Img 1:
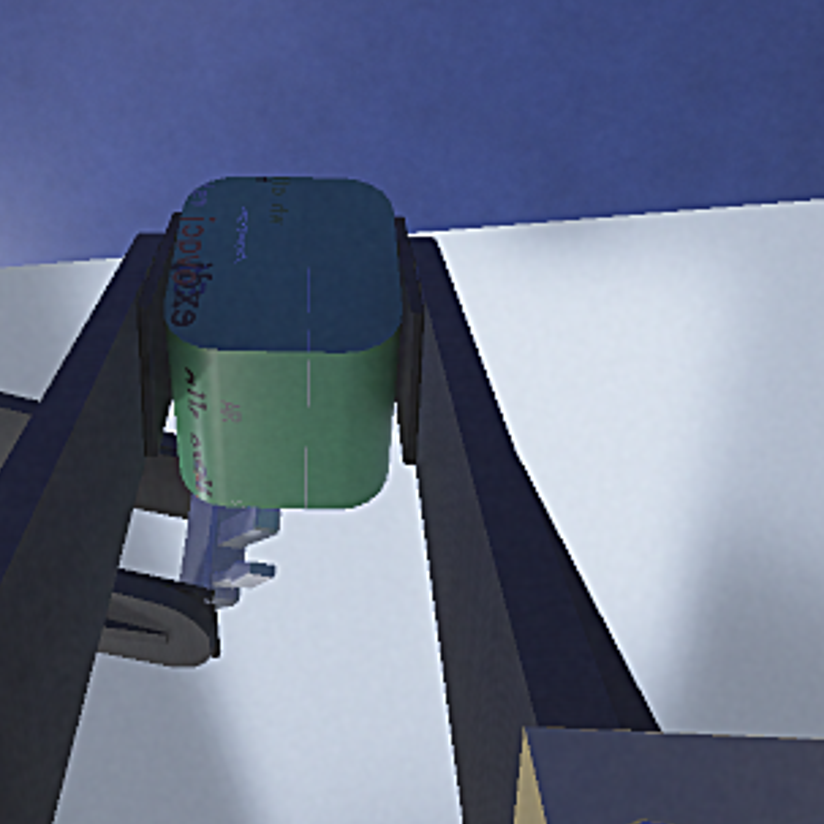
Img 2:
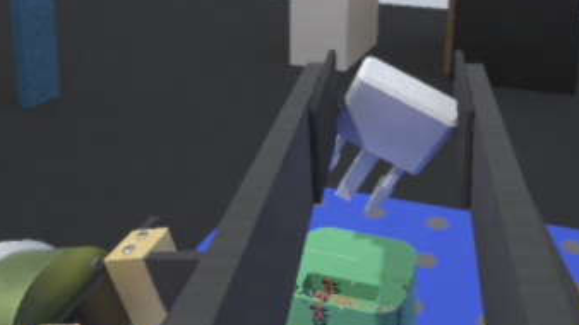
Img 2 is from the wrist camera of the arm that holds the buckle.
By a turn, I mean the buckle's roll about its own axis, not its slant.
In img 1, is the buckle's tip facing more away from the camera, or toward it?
Toward

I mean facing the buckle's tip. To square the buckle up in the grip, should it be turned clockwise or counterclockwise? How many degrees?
Clockwise, 17 degrees

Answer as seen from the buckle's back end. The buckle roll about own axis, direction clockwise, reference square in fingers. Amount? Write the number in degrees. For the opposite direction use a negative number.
17

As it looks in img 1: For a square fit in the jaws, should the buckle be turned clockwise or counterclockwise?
Clockwise
